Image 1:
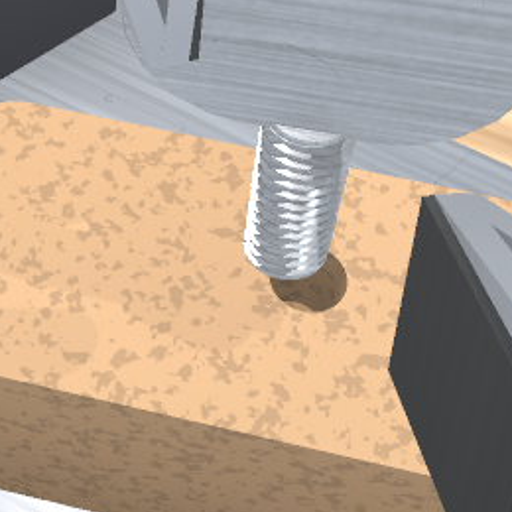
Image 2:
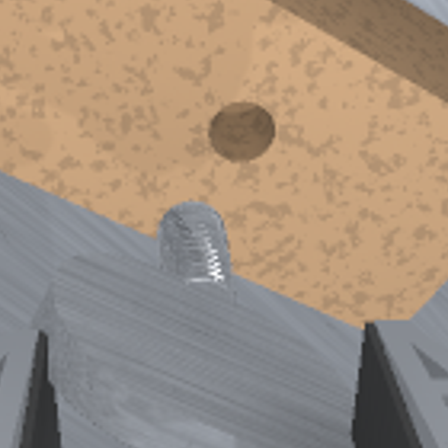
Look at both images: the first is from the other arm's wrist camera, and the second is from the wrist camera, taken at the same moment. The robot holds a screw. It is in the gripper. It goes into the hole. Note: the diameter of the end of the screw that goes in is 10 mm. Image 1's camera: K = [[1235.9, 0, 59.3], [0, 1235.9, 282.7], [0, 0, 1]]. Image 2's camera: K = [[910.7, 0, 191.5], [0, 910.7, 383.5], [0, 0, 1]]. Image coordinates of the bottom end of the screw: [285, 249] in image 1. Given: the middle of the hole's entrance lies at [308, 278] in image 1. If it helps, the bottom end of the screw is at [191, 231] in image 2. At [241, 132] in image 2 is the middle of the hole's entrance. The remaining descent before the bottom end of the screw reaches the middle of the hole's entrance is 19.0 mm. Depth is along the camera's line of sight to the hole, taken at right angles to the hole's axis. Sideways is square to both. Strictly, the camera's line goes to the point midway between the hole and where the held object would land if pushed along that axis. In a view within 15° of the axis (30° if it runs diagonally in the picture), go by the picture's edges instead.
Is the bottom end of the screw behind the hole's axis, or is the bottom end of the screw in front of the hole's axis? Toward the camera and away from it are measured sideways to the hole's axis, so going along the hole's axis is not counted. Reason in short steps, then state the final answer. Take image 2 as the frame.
Image 2: tip at [191, 231], hole at [241, 132]
Image 1: tip at [285, 249], hole at [308, 278]
Let g be the gap along the axis, d the offset away from image 2's camera, and s the offset to the right in image 2
s ≈ -8.8 mm
In image 2 it looks 12.4 mm out along the axis: 0.49 g + 0.87 d + 0.05 s = 12.4
In image 1 it looks 2.3 mm out along the axis: 0.52 g - 0.62 d + 0.58 s = 2.3
Solving: g = 19.0 mm, d = 4.0 mm
So: Behind
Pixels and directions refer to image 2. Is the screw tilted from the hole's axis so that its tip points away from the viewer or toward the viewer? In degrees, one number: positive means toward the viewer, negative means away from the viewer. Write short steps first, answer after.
If it were straight, the screw would be seen about 35° from end-on
It's seen about 26° from end-on
Its back end leans 35 - 26 = 9° toward the viewer, so its tip points away from the viewer
So: -9
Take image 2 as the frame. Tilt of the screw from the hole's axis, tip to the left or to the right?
Left
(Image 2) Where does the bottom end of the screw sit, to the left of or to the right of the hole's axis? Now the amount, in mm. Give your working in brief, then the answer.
Tip at [191, 231], hole at [241, 132]
Gap along the axis ≈ 19.0 mm
Pushed straight in, it lands at [188, 161]
Its miss has a component of 56.3 px to the left
Scale that way ≈ 6.41 px/mm
Offset = 56.3 / 6.41 = 8.8 mm
So: Left, 8.8 mm
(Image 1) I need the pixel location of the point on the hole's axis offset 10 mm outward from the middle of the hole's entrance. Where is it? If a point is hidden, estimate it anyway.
[322, 238]
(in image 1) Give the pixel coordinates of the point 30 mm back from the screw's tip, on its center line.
[323, 53]
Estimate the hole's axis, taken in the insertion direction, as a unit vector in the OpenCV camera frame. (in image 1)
[0.00, 0.49, 0.87]
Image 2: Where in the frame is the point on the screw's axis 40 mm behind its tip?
[207, 398]
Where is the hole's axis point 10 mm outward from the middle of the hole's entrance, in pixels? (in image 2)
[246, 166]
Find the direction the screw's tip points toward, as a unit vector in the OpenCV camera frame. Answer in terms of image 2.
[-0.04, -0.58, 0.81]
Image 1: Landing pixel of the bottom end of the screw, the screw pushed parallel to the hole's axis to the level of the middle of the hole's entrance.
[261, 324]
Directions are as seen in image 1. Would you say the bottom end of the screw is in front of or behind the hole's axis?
In front
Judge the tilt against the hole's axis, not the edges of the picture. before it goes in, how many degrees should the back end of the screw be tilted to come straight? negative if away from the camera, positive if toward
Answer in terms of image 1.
+7°
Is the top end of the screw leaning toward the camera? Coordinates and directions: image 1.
No
